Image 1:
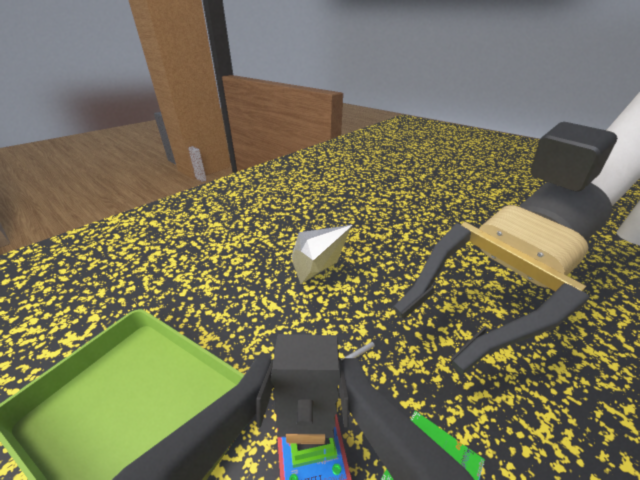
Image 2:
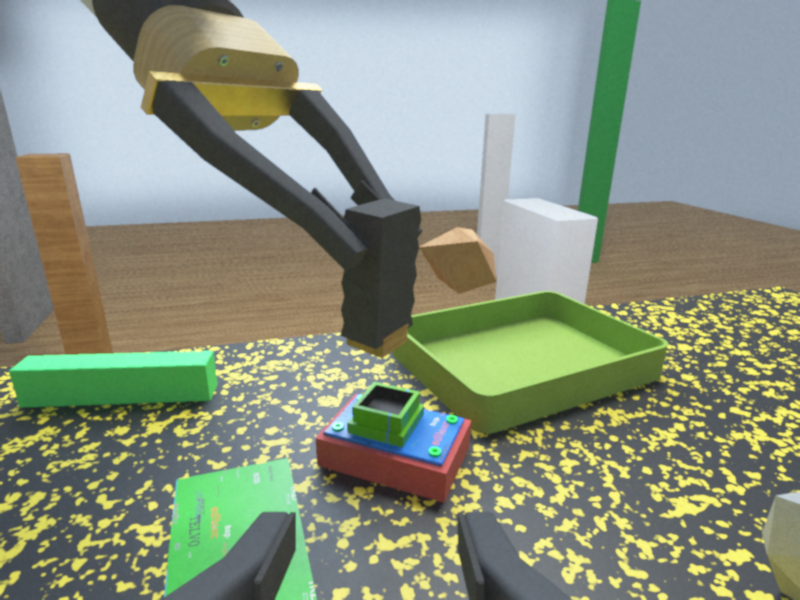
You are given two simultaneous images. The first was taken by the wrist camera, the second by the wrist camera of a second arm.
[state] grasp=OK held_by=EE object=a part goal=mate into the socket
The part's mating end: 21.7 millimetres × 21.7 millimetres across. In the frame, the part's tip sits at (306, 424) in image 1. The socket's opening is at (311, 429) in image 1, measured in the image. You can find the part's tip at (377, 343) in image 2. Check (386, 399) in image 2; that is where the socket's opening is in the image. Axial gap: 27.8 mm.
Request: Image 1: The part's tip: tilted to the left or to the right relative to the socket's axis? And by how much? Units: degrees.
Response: 1 degree left

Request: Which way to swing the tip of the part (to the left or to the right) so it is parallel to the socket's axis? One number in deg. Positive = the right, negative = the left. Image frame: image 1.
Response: 1

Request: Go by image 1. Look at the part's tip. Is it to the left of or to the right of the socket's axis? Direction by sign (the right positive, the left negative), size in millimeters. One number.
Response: -3

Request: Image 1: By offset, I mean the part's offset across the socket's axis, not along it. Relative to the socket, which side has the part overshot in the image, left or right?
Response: Left

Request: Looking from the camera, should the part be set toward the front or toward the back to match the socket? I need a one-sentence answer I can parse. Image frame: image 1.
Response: It should be set toward the back.

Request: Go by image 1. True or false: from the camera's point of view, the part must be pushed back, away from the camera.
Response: True

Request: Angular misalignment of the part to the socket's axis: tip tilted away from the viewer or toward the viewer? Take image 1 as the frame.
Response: Toward

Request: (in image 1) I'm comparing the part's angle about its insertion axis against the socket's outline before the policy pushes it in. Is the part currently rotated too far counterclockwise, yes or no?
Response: No.

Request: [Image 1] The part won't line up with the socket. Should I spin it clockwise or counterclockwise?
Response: Spin it 11° counterclockwise.
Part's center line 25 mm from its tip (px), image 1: (306, 401)
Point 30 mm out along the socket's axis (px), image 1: (311, 408)
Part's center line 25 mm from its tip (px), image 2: (379, 298)
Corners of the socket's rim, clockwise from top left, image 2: (376, 384), (414, 393), (398, 415), (357, 405)
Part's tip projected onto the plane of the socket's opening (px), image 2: (377, 392)
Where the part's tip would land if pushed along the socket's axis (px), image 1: (306, 442)

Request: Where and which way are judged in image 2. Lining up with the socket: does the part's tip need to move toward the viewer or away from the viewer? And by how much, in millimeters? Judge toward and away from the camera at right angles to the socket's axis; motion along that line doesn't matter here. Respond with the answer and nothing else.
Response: 7 mm toward

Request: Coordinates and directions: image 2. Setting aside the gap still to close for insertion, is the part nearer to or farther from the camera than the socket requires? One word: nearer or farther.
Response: farther

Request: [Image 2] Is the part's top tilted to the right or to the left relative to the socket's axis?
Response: Right

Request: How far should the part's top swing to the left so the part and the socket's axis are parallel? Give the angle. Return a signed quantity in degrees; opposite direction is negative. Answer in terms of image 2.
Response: 3

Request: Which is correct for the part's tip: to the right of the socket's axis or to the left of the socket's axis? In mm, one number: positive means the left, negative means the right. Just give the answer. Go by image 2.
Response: 5

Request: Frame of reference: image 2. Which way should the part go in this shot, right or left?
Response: It should go right.
